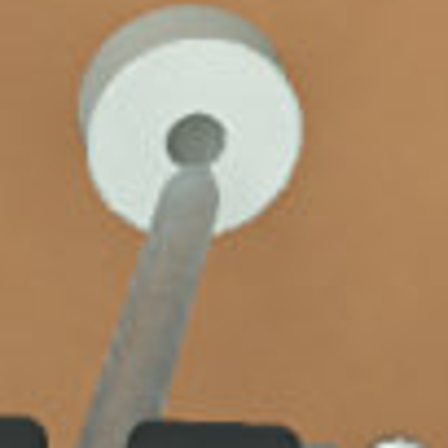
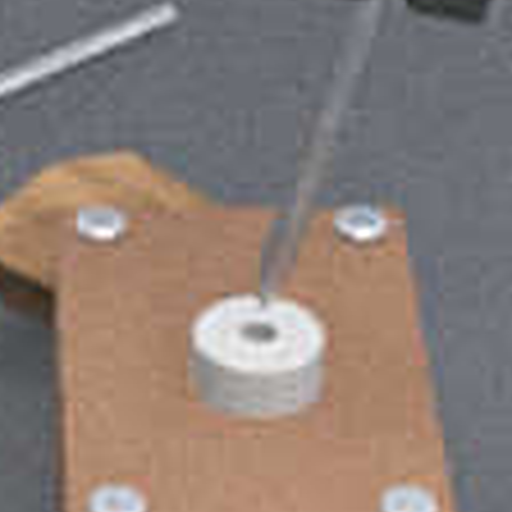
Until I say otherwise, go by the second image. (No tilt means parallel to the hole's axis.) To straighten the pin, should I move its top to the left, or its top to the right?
Top to the left

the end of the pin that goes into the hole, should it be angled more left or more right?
right

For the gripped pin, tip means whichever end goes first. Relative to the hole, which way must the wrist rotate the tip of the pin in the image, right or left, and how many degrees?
Right, 15 degrees

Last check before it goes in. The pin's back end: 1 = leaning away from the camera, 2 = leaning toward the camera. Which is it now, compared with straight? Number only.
1
